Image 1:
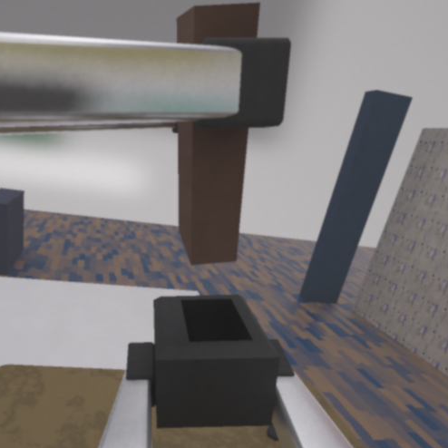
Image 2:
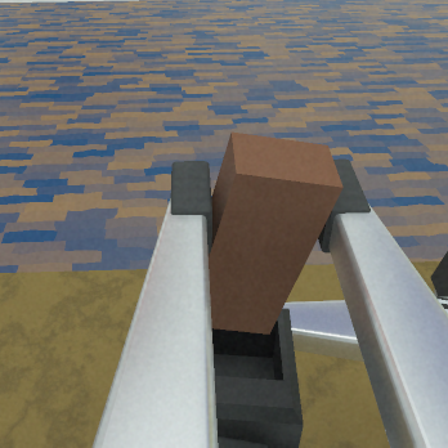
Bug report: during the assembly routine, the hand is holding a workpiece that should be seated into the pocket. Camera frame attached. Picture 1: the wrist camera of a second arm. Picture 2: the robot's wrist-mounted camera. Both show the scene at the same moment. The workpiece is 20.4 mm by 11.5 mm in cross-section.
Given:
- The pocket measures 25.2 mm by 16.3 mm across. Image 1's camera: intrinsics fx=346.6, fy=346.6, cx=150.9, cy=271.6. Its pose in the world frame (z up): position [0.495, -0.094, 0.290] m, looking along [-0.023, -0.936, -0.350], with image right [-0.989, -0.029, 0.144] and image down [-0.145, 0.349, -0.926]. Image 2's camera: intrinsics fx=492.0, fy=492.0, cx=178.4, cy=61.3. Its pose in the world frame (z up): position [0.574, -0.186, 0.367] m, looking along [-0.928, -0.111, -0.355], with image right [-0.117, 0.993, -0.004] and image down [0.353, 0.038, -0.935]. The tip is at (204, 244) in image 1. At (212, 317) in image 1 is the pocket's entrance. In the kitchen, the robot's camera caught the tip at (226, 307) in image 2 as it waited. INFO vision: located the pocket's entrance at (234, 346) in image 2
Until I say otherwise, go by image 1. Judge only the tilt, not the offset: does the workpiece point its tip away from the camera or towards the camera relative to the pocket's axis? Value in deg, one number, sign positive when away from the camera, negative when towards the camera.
+11
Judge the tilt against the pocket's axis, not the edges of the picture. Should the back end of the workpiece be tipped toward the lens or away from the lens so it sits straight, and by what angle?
Away from the lens, 11°
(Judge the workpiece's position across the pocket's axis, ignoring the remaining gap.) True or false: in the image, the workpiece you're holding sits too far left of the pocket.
True
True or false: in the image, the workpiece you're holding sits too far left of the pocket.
True
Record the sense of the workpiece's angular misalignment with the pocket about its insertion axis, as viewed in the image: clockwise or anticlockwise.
anticlockwise
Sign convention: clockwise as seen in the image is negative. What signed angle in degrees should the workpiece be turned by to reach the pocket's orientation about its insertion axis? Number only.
-4
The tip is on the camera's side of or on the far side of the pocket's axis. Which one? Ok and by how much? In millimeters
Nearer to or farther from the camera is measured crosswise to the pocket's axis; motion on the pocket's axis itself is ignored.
2 mm to the far side
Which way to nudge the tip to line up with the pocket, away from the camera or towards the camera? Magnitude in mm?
2 mm towards
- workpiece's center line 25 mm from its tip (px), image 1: (208, 150)
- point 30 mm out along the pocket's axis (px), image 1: (217, 214)
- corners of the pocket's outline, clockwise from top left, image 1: (180, 299), (231, 298), (253, 340), (189, 341)
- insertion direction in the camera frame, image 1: [0.02, 0.94, 0.35]
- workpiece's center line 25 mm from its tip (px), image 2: (251, 244)
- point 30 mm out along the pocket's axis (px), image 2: (238, 276)
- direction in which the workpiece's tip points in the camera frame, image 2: [-0.17, 0.83, 0.53]
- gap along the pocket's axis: 21 mm
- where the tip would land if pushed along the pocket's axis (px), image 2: (224, 354)
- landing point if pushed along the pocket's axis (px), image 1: (202, 313)
